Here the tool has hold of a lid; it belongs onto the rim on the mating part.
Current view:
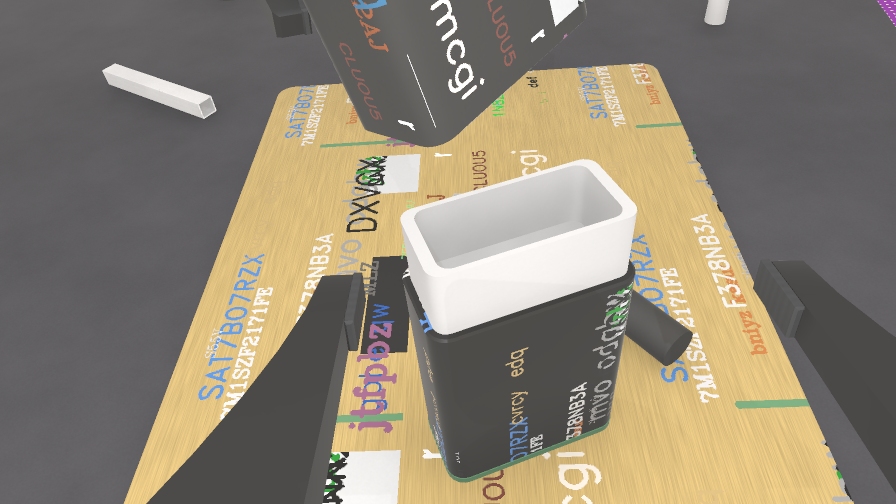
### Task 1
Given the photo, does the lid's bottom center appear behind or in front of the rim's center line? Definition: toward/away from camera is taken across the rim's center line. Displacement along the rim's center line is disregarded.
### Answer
Behind

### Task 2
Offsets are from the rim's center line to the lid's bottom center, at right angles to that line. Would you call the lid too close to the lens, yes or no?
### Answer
No

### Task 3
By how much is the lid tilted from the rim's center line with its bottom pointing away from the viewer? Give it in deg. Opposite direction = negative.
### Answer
-1

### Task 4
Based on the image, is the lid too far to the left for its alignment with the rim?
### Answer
Yes

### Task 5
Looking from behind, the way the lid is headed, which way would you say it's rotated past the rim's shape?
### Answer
Counterclockwise.

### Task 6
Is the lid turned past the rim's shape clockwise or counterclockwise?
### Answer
counterclockwise

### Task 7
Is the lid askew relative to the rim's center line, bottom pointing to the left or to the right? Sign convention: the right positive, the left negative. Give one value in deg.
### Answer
14

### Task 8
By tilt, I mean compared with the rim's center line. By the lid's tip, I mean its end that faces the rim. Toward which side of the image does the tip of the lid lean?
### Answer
Right
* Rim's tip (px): (517, 213)
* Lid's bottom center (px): (476, 68)
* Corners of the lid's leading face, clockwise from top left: (354, 127), (505, 4), (596, 10), (439, 152)
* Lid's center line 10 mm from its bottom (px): (463, 28)
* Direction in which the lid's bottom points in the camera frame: [0.31, 0.70, 0.65]
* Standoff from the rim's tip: 26.3 mm
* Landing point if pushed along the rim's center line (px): (481, 162)
